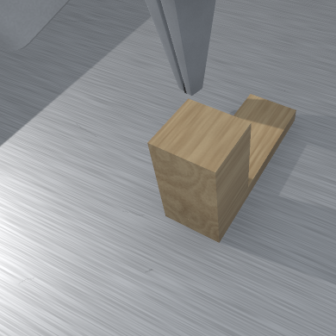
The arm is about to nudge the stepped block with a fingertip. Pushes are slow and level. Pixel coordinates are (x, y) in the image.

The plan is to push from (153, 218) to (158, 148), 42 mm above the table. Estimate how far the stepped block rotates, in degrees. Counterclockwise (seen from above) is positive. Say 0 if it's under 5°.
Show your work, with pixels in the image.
In the image, it goes mostly up.
The center of mass is at (217, 163). Projected to the push's height, it's at (217, 146).
The push's line passes left of the center of mass.
Pushing up, left of the center of mass, turns it clockwise.
Answer: -26
